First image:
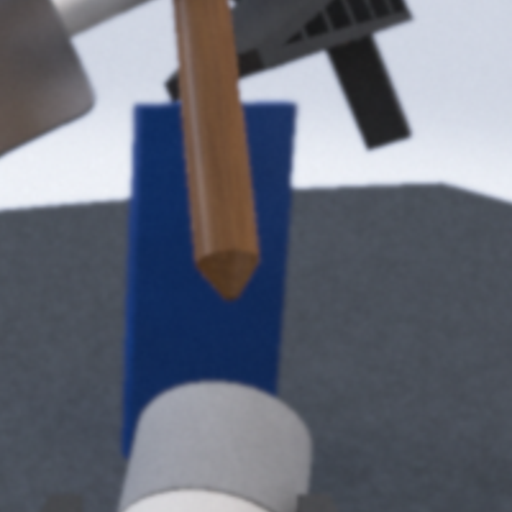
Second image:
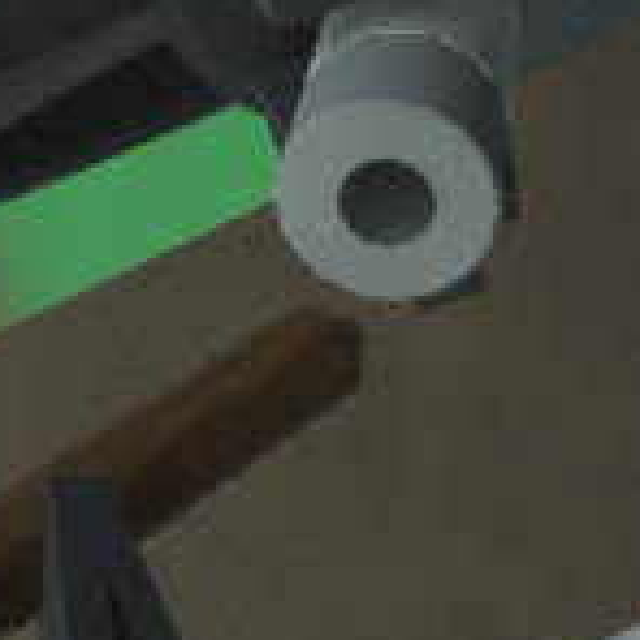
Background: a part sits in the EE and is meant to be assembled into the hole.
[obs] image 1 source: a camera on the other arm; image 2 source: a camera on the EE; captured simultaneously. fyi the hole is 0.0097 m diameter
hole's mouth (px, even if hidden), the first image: (224, 441)
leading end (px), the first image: (231, 297)
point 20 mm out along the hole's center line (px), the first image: (242, 332)
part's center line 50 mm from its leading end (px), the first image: (201, 12)
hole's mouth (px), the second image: (387, 203)
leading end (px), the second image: (355, 331)
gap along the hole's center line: 28 mm
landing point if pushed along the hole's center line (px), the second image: (388, 178)
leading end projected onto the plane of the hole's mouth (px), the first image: (204, 444)
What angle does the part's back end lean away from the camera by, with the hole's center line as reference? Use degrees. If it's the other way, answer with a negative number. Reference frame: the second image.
3
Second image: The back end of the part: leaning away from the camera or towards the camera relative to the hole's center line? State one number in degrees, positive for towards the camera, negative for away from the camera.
-3
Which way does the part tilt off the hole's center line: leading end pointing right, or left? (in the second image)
right
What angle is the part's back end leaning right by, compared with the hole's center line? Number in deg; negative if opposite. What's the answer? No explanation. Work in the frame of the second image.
-29
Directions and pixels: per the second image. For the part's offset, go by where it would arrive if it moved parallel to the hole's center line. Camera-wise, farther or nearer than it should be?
Nearer
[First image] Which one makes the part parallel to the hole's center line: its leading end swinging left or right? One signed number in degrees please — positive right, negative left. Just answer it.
-14
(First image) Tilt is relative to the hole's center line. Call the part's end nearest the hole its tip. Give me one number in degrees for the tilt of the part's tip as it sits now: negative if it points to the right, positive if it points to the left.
-14°
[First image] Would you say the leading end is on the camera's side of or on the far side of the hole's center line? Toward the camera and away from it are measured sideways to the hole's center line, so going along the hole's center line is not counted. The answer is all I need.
far side
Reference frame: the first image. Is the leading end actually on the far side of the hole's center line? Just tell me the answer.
yes
